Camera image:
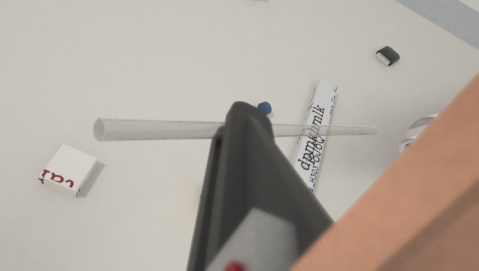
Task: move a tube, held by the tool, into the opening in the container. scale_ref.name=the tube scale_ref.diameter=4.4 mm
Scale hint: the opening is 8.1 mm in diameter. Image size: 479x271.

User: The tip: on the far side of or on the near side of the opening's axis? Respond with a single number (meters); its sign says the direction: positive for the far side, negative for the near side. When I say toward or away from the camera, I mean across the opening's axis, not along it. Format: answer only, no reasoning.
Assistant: -0.0073
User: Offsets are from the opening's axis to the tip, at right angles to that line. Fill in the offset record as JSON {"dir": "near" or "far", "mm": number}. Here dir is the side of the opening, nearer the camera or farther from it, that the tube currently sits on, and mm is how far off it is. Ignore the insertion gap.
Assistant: {"dir": "near", "mm": 7.3}
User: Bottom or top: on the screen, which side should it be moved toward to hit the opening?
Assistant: bottom
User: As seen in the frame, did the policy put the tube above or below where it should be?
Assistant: Above
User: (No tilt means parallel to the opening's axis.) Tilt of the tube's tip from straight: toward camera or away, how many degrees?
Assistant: Away, 8.7°
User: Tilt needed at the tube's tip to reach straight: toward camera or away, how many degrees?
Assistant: Toward, 8.7°
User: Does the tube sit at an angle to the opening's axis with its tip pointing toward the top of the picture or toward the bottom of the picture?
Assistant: Down
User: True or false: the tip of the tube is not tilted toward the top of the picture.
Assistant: True
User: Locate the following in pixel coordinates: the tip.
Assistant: [373, 130]
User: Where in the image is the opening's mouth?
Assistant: [410, 149]
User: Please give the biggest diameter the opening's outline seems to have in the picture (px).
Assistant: 14 px
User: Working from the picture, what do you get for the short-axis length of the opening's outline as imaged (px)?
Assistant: 13 px
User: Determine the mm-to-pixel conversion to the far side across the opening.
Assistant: 1.6
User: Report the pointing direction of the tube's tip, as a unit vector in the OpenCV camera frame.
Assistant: [0.62, -0.01, 0.78]
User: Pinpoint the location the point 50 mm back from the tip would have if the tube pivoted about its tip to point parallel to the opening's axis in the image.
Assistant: [319, 145]
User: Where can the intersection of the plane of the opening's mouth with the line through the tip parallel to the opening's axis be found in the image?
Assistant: [412, 120]
